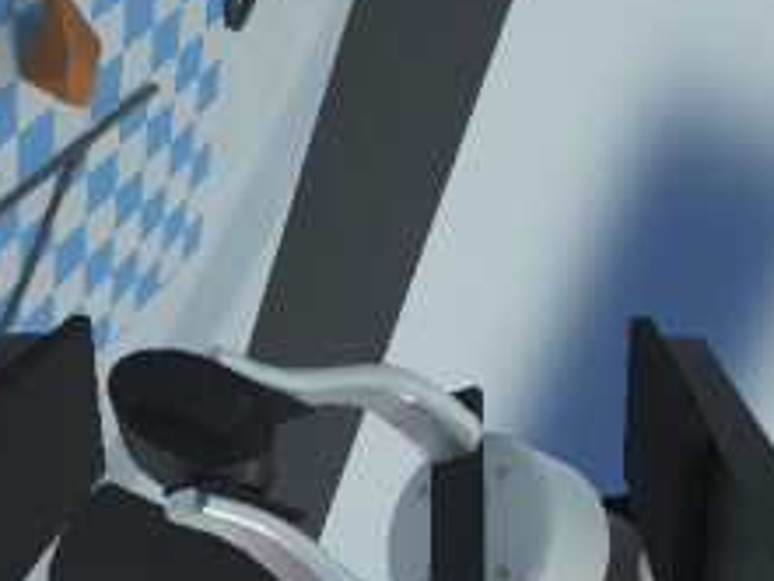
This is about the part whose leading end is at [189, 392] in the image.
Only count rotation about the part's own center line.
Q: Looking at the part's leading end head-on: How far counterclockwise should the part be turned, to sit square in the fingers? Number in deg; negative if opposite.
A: 24
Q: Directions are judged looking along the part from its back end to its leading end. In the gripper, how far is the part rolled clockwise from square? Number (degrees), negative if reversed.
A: -24
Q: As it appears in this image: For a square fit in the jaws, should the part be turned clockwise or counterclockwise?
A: counterclockwise
